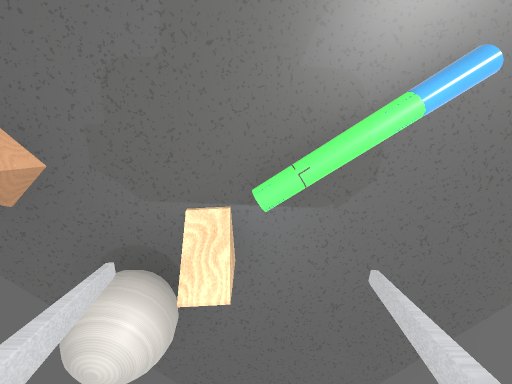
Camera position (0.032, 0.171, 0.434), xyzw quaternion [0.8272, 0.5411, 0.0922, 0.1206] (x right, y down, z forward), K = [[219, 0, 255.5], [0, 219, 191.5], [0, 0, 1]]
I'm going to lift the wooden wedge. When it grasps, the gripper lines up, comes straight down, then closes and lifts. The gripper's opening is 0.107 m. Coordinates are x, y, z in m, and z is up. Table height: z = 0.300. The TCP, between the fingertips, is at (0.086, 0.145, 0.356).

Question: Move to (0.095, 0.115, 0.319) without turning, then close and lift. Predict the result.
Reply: It's held firmly, and lifts cleanly.
